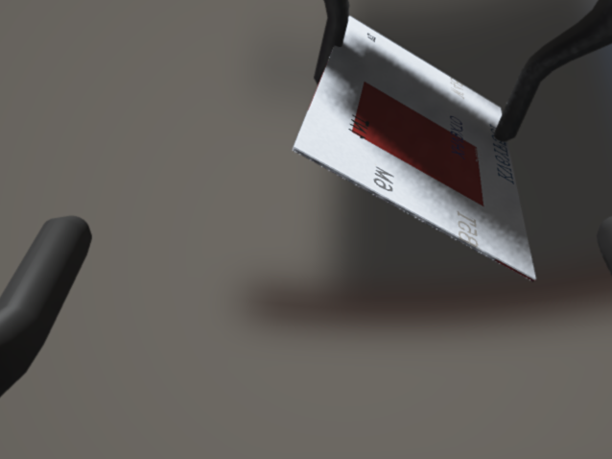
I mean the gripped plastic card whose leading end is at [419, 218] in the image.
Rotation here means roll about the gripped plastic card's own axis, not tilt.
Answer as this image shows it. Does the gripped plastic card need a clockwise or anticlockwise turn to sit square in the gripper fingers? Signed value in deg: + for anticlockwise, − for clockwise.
15
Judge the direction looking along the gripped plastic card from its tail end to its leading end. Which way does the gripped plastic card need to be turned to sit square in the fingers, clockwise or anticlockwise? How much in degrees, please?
15 deg clockwise
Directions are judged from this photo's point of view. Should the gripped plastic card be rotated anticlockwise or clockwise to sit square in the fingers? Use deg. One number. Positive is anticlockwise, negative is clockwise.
15
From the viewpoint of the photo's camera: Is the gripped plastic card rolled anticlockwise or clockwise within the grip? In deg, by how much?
15 deg clockwise
